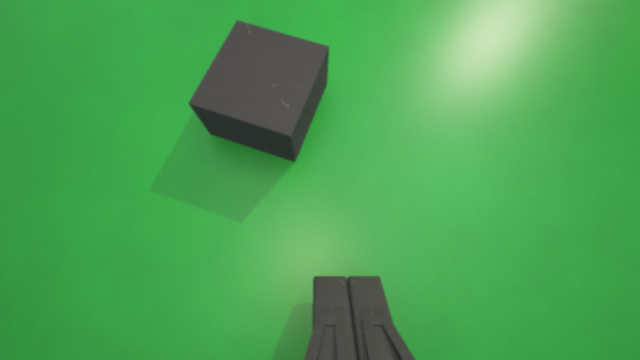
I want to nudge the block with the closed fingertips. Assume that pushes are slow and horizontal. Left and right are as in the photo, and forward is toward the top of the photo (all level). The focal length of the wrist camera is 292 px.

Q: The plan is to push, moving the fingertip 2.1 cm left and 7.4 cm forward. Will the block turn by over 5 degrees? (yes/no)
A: yes
